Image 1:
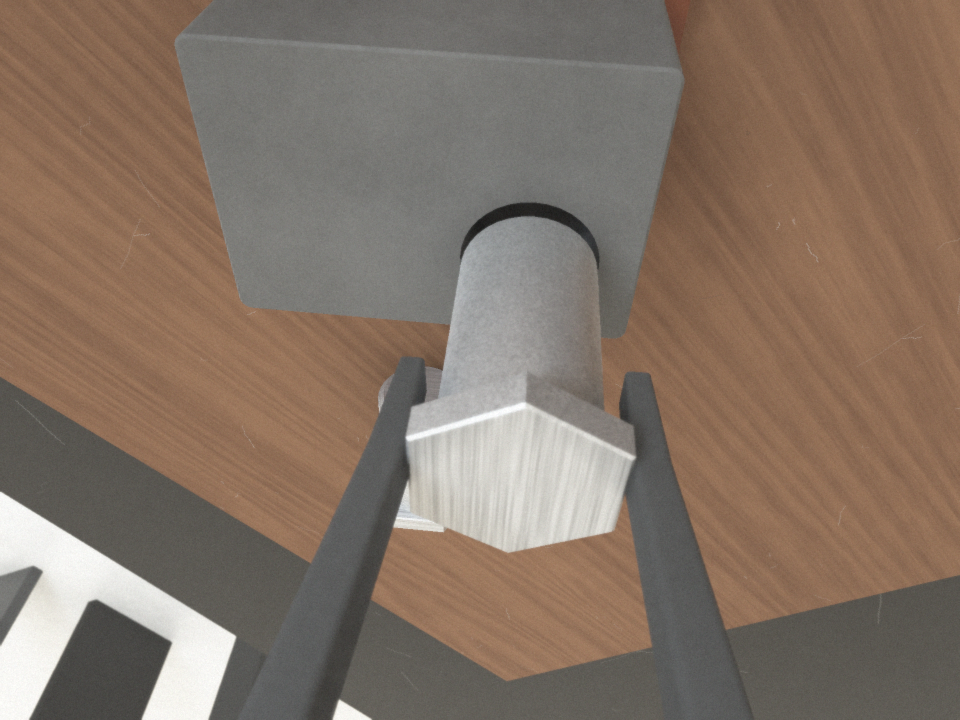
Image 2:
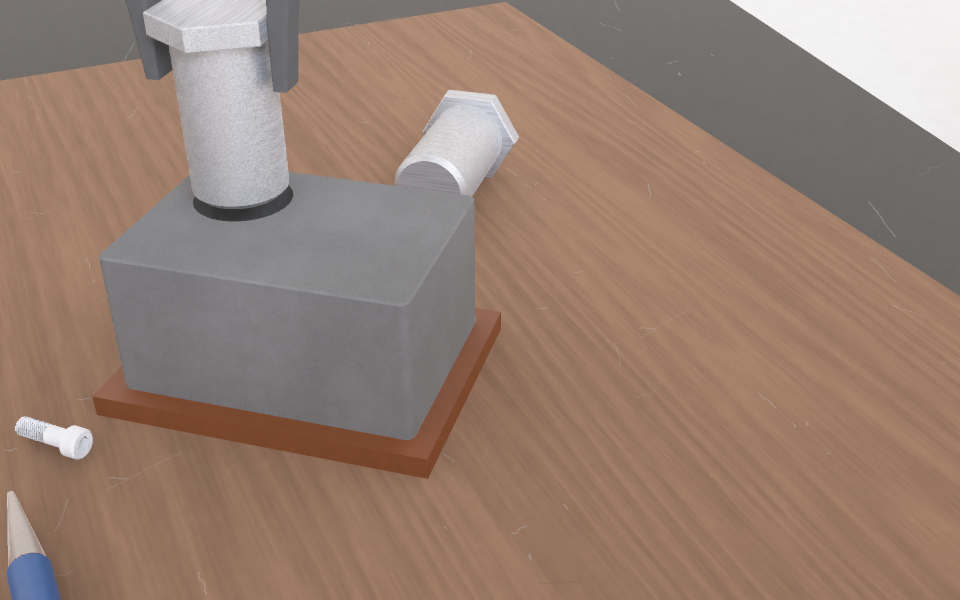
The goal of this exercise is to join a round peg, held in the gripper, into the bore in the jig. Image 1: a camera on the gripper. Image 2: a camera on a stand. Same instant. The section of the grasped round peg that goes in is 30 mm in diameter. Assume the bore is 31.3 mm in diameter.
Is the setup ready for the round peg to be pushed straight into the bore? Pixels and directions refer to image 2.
Yes. It's lined up and straight, so slide it straight in.
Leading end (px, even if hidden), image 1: (528, 269)
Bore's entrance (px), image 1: (529, 262)
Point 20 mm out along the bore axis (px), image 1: (525, 321)
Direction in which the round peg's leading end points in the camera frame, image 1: [0.08, -0.70, 0.71]
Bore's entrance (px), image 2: (243, 197)
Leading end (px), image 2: (241, 189)
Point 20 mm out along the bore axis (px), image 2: (235, 139)
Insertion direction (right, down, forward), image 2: [0.00, 0.84, 0.54]
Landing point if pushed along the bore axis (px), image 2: (242, 198)
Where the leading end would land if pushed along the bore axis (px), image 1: (529, 260)
